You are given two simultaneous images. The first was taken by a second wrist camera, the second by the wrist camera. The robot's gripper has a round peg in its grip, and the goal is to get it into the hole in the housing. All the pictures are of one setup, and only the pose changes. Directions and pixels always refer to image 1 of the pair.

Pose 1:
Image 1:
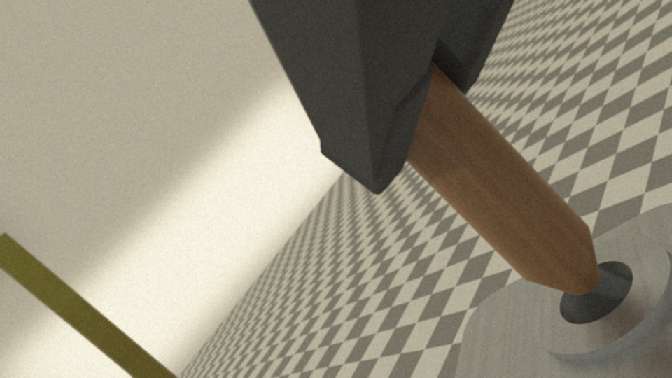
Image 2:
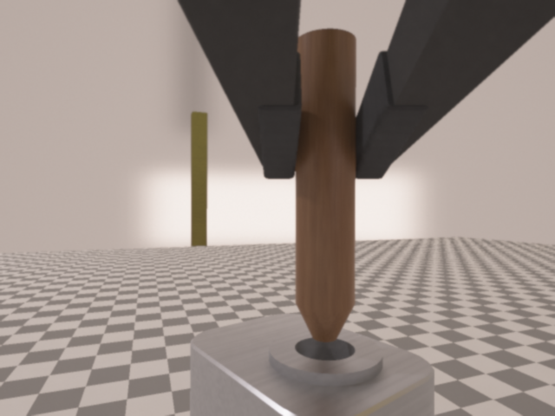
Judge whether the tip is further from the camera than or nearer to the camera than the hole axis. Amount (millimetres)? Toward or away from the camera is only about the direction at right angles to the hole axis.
further, 0.1 mm
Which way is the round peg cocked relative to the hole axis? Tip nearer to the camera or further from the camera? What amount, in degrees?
further, 2°
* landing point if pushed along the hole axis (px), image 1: (594, 291)

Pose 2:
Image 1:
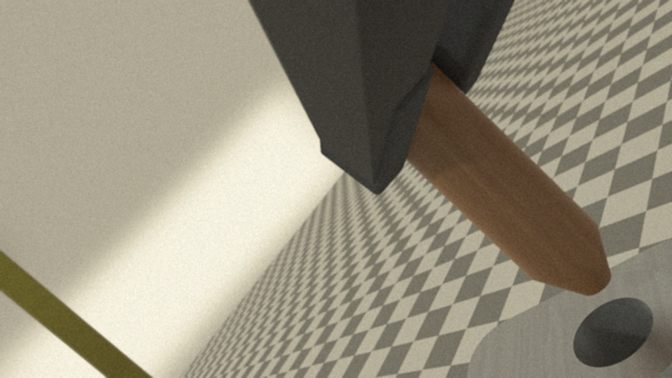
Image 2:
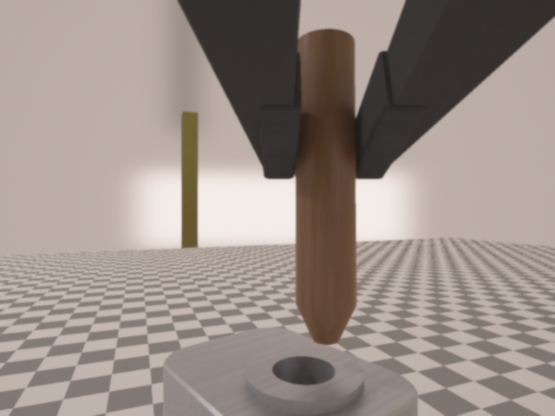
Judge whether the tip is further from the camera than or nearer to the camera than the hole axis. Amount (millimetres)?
further, 3.7 mm
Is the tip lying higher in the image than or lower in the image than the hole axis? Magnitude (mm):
higher, 4.0 mm
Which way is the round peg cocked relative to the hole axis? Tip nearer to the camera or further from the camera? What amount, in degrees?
nearer, 2°
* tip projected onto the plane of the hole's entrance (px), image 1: (618, 305)

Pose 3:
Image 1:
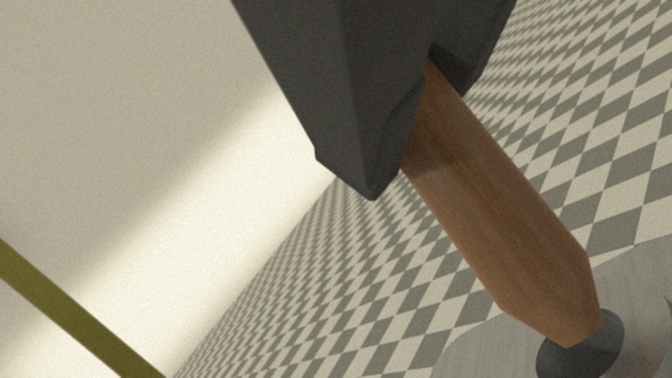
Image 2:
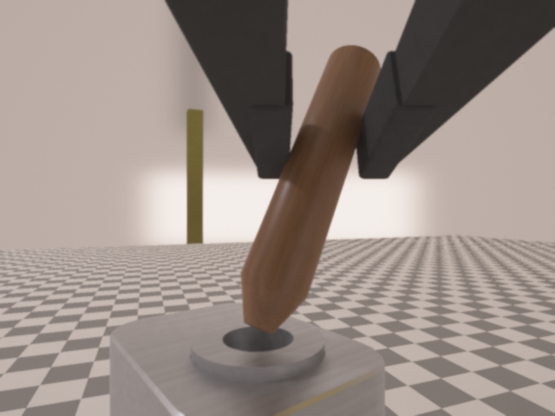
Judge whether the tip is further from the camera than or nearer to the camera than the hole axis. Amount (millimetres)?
nearer, 3.8 mm
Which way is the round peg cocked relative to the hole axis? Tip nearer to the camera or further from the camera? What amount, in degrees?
nearer, 29°
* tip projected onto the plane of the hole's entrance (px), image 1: (600, 352)
